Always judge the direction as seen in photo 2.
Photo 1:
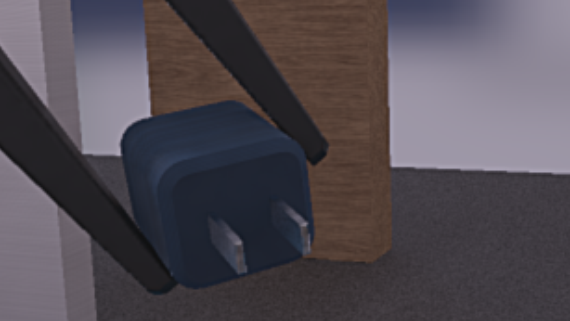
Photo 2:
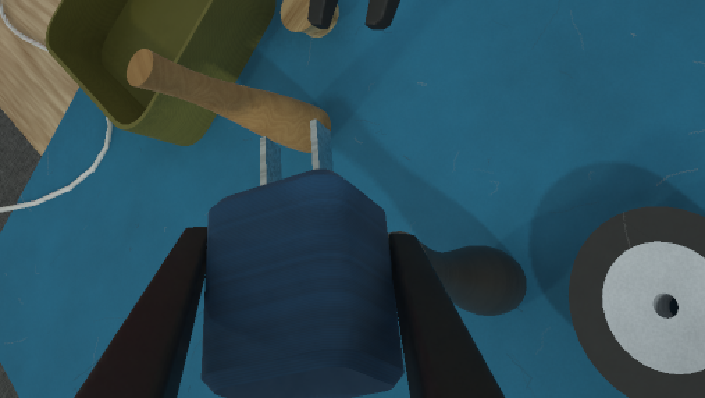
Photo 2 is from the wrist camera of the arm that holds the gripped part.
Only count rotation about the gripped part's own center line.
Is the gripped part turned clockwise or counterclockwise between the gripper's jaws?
Counterclockwise
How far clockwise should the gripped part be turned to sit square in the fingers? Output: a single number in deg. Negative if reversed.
31
